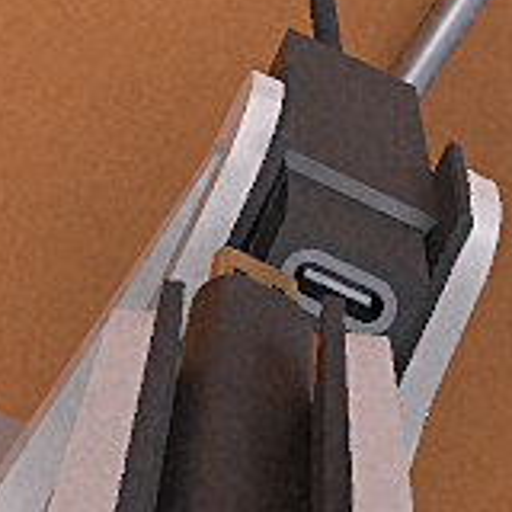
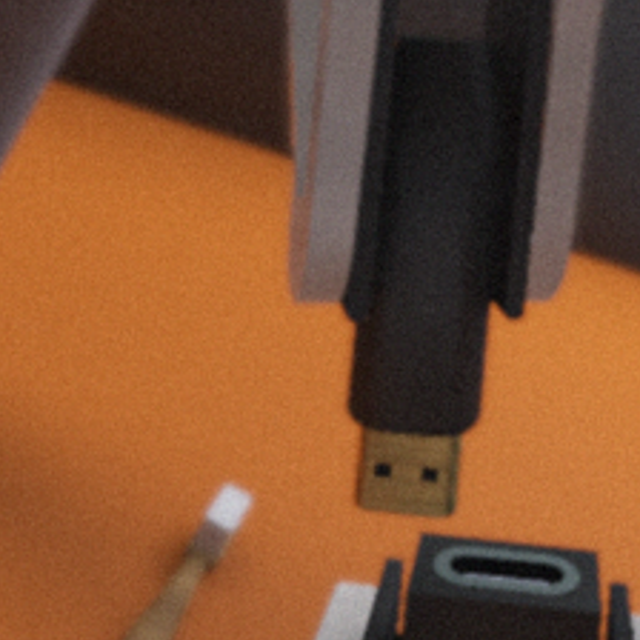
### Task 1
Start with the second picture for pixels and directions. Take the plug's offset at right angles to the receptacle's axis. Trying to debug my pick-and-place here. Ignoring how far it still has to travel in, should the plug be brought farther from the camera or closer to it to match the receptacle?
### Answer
Closer
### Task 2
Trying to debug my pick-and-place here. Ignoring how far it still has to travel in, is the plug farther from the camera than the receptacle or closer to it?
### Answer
Farther
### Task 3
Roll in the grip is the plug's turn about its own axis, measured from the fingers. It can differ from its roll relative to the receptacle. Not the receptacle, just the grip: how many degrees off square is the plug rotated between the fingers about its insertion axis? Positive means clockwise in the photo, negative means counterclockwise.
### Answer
20°
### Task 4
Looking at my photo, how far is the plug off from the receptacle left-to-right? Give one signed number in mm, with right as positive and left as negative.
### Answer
-8 mm
